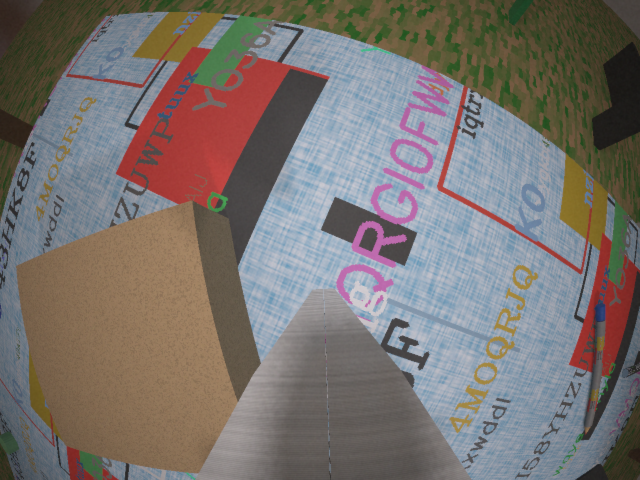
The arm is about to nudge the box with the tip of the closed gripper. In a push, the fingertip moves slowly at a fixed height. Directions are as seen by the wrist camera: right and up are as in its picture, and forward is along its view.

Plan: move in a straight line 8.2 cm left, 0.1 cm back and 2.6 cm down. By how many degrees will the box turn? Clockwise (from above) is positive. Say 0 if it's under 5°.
0

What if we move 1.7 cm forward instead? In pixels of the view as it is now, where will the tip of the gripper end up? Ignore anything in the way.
(323, 287)

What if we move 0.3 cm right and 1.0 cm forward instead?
(329, 289)

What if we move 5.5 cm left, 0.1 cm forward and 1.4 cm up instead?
(201, 259)

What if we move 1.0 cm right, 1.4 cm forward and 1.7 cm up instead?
(345, 252)

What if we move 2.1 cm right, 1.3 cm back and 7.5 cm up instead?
(374, 109)

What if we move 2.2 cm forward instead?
(323, 285)
